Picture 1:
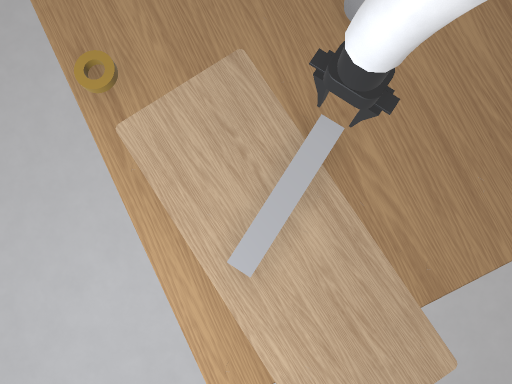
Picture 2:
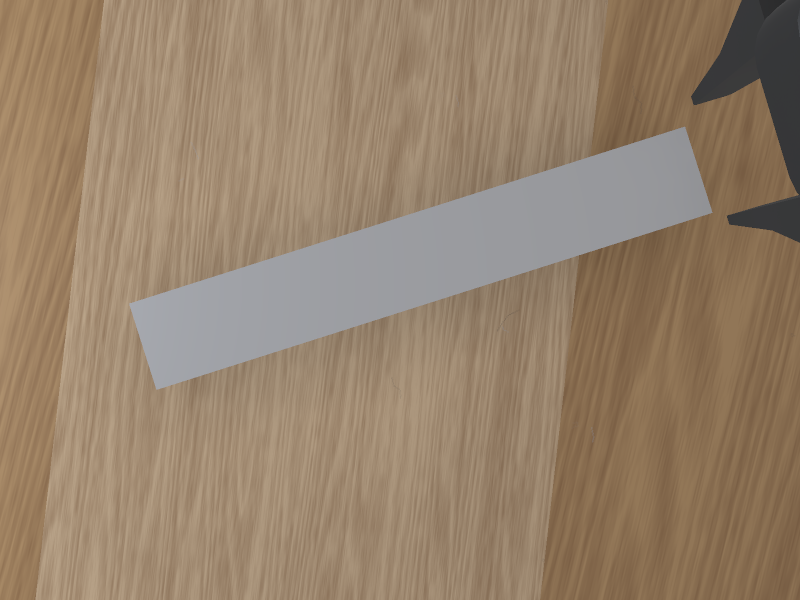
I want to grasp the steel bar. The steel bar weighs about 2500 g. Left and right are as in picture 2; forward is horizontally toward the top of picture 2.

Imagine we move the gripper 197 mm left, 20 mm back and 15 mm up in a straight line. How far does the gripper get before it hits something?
All the way
